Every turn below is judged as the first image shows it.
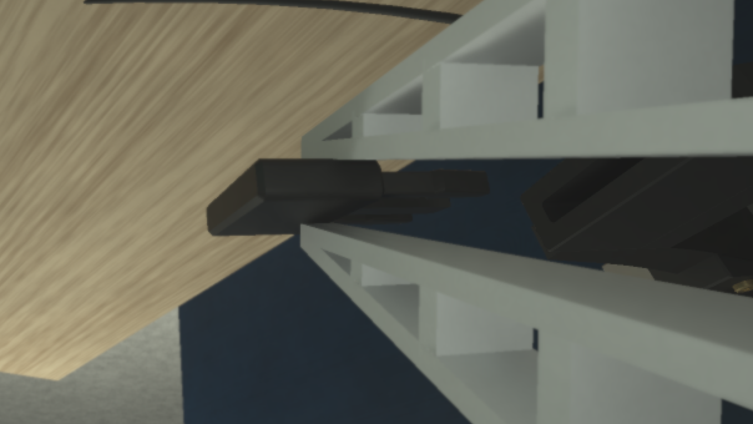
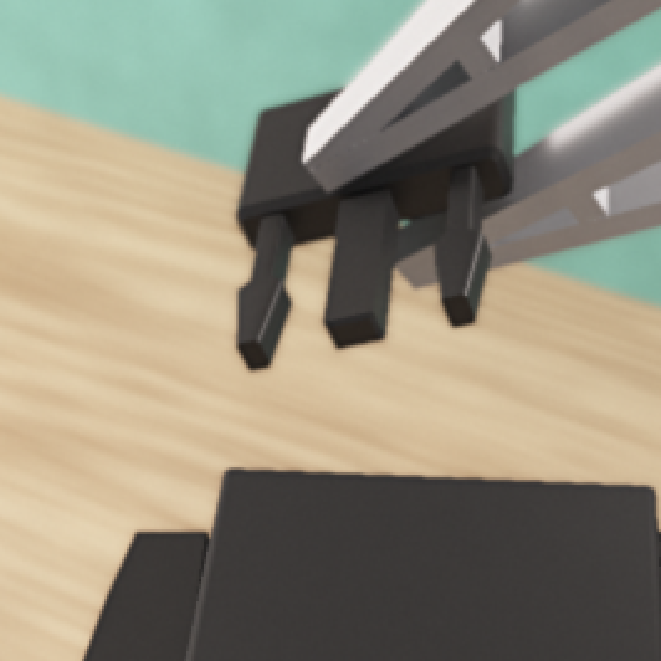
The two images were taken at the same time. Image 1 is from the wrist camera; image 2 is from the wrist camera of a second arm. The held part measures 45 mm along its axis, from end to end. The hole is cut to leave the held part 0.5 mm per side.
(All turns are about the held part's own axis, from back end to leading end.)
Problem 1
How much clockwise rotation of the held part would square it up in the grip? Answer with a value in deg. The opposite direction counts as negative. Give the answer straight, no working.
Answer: 18
